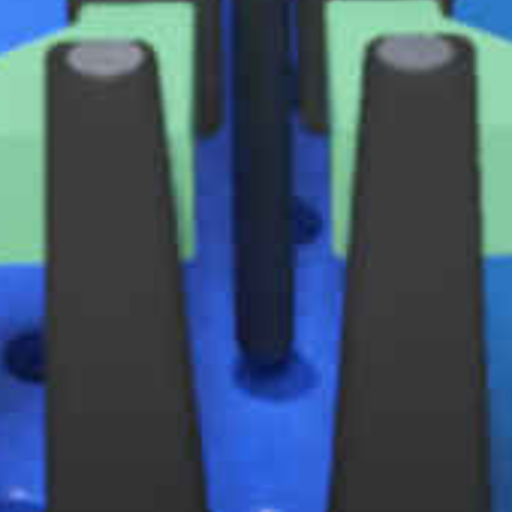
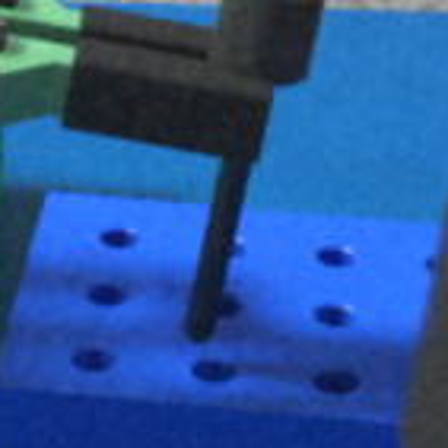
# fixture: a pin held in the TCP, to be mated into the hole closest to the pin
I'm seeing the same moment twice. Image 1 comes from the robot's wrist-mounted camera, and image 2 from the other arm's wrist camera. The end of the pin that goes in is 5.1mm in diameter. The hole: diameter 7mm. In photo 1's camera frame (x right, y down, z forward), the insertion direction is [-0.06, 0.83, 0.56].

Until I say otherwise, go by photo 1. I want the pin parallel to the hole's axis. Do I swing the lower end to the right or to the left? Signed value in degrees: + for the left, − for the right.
4
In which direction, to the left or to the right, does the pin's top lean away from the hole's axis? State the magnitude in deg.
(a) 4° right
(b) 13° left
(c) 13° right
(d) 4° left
d
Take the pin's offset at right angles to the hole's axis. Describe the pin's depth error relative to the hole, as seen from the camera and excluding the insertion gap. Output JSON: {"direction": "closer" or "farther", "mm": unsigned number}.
{"direction": "closer", "mm": 3}
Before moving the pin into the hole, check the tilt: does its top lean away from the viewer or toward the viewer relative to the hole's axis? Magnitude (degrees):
Away, 8°
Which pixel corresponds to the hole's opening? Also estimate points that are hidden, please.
[275, 369]
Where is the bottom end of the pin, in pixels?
[265, 356]
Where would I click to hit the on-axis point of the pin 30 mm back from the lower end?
[260, 41]
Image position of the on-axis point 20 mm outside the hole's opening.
[288, 190]
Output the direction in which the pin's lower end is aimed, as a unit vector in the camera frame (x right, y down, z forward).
[0.01, 0.90, 0.44]
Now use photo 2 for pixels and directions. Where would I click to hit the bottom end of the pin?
[195, 341]
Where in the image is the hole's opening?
[213, 369]
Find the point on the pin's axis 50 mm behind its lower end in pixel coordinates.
[259, 60]
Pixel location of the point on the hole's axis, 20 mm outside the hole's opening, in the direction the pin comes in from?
[220, 263]
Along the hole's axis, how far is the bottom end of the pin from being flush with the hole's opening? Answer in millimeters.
4 mm
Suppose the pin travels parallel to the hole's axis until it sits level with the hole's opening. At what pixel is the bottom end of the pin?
[194, 364]
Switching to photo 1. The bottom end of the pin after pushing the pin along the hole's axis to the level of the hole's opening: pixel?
[262, 394]
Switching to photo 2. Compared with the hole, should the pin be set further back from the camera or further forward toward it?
Further forward
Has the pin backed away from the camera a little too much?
Yes
